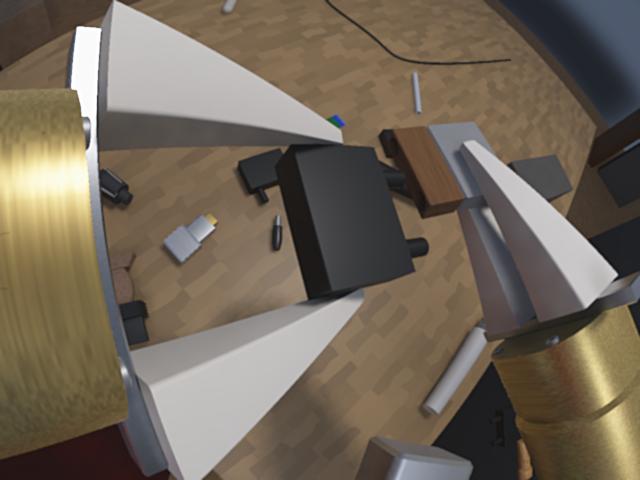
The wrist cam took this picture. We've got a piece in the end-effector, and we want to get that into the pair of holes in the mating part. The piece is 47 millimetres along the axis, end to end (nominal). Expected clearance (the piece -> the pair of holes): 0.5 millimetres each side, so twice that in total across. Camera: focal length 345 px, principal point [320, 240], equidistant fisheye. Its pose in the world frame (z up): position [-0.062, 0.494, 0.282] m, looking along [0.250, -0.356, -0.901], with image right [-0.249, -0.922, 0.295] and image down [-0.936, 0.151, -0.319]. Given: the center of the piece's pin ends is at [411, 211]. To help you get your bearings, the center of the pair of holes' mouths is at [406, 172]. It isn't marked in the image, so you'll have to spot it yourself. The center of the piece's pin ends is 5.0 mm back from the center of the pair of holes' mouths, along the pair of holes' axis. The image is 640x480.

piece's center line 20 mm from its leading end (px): [370, 215]
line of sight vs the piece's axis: 43.0°
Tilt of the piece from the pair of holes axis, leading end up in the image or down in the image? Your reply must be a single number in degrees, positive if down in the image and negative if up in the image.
6.4
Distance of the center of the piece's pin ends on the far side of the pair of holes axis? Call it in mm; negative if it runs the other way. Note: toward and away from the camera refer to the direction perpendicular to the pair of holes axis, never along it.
-7.8
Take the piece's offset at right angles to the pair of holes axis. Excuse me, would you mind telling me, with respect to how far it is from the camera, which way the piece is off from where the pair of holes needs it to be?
Too near the camera
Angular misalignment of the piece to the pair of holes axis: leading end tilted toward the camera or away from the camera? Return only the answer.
away
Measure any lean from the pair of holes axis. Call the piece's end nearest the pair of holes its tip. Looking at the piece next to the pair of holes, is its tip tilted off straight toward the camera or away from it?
Its tip is tilted off away from the camera.
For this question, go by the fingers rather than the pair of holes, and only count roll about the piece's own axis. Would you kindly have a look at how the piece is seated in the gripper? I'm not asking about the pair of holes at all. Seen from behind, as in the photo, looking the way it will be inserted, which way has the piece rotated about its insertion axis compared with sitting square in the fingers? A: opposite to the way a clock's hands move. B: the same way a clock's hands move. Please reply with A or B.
A
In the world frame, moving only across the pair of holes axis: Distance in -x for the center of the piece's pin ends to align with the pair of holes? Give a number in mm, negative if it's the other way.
-16.7
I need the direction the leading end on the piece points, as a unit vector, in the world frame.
[0.02, -0.98, -0.19]
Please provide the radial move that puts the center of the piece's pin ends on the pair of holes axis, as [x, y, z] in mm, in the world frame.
[16.7, -0.5, -2.3]
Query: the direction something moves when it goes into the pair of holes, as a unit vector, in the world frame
[0.00, -0.98, 0.20]
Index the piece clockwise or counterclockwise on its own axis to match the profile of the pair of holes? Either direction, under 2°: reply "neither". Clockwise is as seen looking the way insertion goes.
counterclockwise
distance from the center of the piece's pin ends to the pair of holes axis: 16.8 mm
